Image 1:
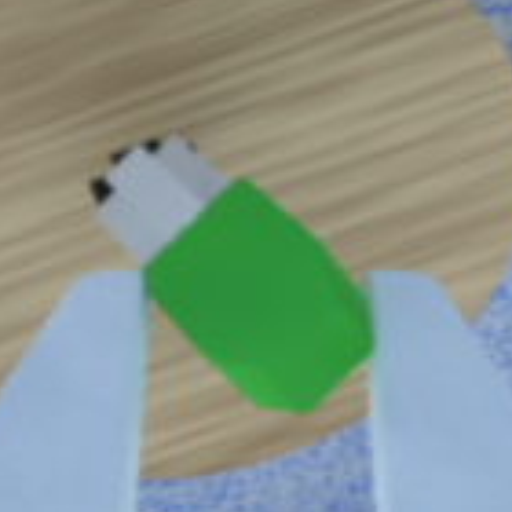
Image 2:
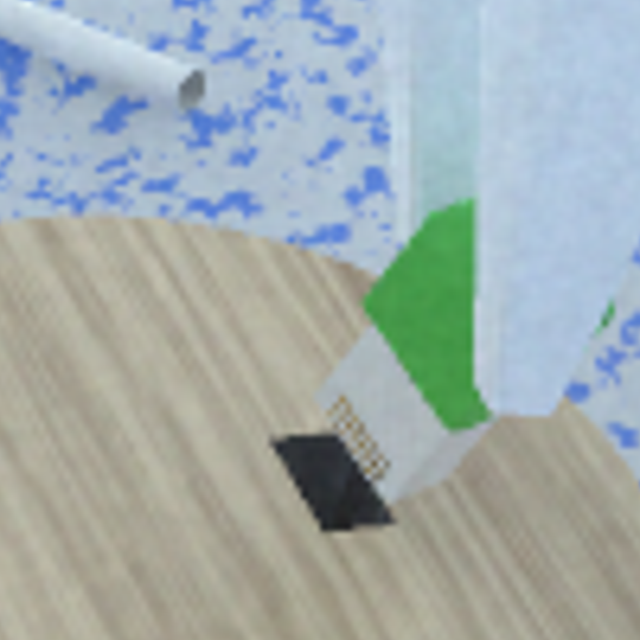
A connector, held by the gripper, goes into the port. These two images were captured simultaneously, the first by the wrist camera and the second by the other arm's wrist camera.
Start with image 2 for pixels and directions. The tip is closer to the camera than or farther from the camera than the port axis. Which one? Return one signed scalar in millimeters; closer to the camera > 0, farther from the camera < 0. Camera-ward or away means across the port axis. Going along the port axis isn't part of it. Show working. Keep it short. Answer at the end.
Image 2: tip at [377, 440], port at [332, 481]
Image 1: tip at [150, 191], port at [150, 187]
Let g be the gap along the axis, d the offset away from image 2's camera, and s the offset to the right in image 2
s ≈ 2.4 mm
In image 2 it looks 4.6 mm out along the axis: 0.77 g + 0.64 d = 4.6
In image 1 it looks 0.4 mm out along the axis: 0.6 g - 0.42 d - 0.68 s = 0.4
Solving: g = 4.6 mm, d = 1.7 mm
Final answer: -1.7

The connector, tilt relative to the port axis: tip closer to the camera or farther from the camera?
Farther

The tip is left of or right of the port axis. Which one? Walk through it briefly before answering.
Tip at [377, 440], port at [332, 481]
Gap along the axis ≈ 4.7 mm
Pushed straight in, it lands at [363, 479]
Its miss has a component of 28.4 px right
Scale that way ≈ 11.62 px/mm
Offset = 28.4 / 11.62 = 2.4 mm
Final answer: Right

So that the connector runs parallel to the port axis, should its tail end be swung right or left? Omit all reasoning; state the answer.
Left

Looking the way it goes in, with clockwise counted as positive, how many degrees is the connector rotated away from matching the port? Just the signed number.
-17

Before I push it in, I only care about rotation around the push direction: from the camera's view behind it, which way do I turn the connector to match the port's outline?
Clockwise
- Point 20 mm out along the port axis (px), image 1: [183, 305]
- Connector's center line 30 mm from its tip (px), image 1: [296, 336]
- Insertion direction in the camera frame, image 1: [-0.23, -0.66, 0.71]
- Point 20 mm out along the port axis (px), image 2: [394, 307]
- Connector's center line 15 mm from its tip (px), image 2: [452, 350]
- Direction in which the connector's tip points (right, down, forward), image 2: [-0.54, 0.52, 0.66]
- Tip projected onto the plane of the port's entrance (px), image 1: [143, 166]
